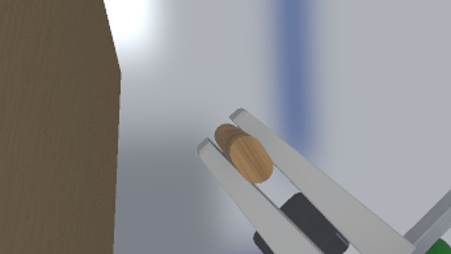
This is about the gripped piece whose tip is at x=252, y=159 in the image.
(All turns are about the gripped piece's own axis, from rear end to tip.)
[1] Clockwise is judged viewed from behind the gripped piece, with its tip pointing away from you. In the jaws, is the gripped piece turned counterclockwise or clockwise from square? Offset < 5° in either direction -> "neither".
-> counterclockwise
